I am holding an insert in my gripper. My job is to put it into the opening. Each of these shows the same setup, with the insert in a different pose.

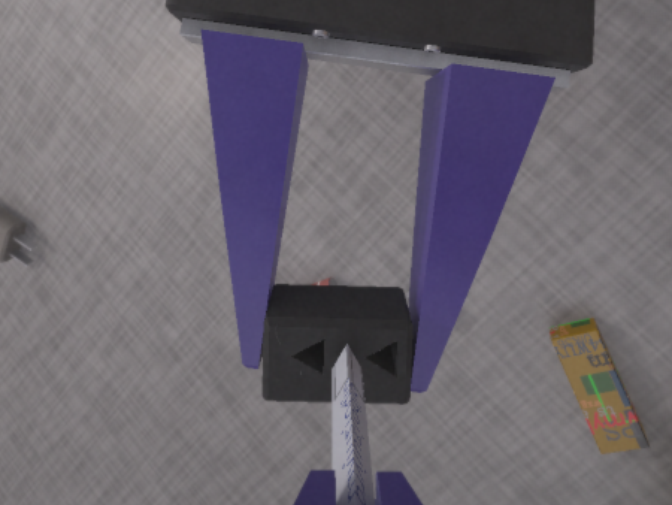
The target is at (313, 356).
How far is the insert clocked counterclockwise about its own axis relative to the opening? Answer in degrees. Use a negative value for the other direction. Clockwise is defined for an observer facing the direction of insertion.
32

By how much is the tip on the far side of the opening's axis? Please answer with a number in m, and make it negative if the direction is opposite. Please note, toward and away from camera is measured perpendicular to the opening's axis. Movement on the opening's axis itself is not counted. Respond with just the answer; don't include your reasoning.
-0.0002

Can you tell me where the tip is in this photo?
(347, 360)

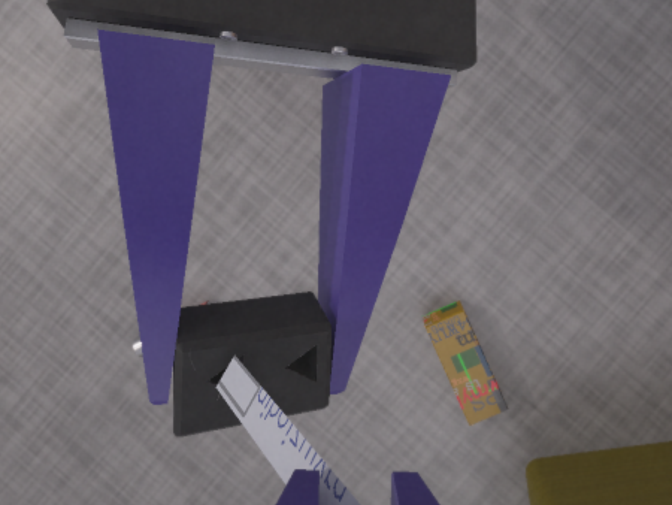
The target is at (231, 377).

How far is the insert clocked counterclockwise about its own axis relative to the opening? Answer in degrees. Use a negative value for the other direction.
23

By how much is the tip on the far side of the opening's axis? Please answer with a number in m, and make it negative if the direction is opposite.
-0.0019

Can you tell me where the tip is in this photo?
(232, 373)

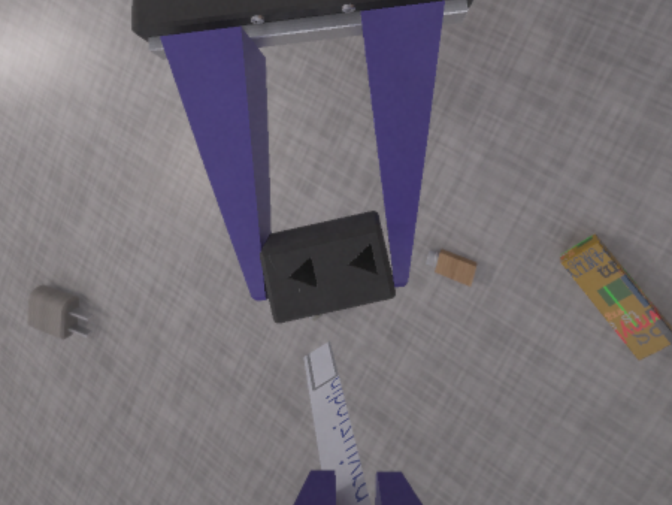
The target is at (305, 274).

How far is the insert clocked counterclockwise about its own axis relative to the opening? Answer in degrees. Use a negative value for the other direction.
-15

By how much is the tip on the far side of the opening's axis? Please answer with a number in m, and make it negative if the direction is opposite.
0.0093

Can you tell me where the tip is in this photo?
(320, 356)

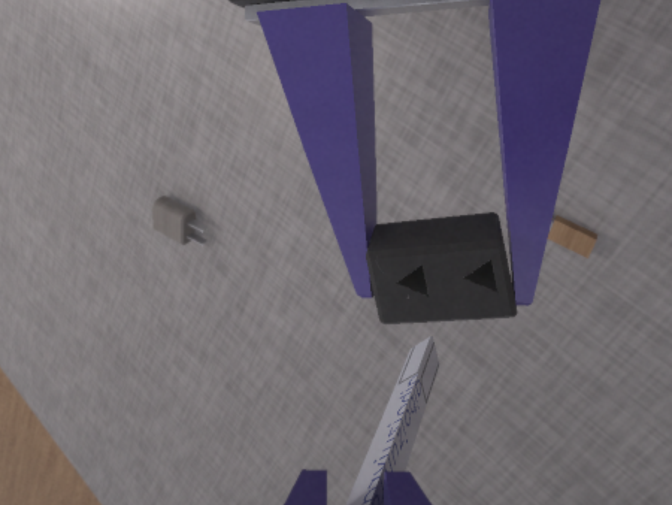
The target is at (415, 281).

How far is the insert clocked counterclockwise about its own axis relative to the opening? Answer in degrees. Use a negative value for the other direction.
3

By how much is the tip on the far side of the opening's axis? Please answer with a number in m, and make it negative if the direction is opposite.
0.0063

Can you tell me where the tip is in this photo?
(427, 349)

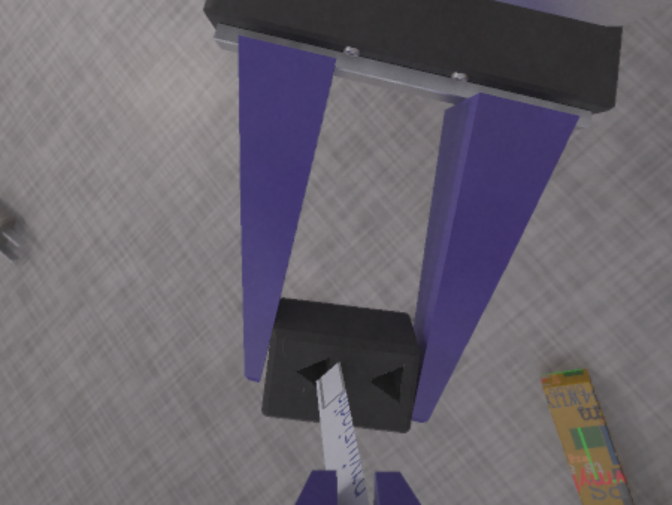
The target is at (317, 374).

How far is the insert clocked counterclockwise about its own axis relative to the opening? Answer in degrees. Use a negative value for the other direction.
15

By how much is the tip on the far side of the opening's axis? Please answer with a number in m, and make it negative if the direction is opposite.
0.0006

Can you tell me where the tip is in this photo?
(333, 378)

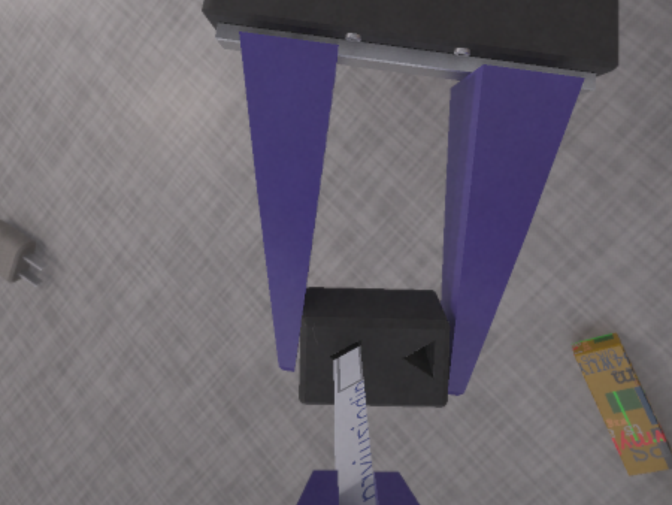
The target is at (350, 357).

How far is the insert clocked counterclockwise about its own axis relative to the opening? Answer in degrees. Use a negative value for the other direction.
0

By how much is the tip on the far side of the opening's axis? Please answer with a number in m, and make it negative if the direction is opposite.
0.0000

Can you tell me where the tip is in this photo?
(351, 360)

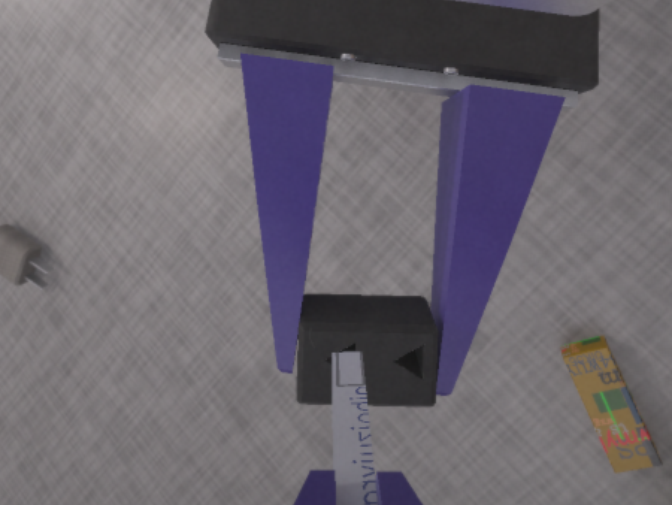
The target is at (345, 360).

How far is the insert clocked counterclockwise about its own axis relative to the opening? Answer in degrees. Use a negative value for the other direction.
-27

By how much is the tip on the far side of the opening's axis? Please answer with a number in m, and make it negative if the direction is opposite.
-0.0065

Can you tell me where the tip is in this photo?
(347, 360)

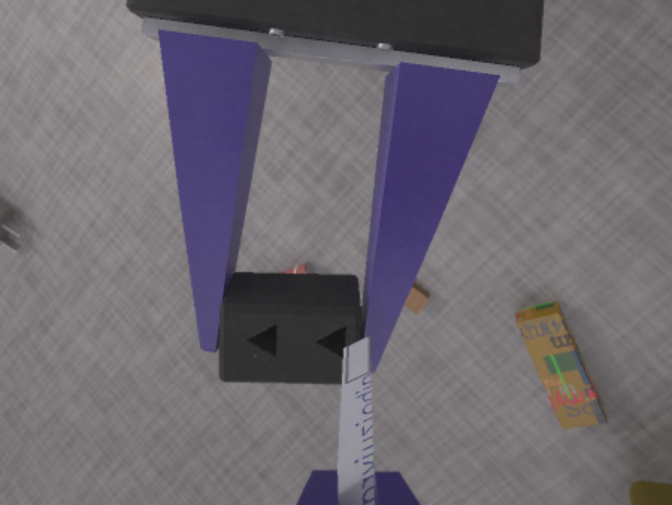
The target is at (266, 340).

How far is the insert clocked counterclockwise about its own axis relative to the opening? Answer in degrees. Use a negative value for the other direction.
0

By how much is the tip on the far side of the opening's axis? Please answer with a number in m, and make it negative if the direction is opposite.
-0.0054

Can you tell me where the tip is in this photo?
(360, 349)
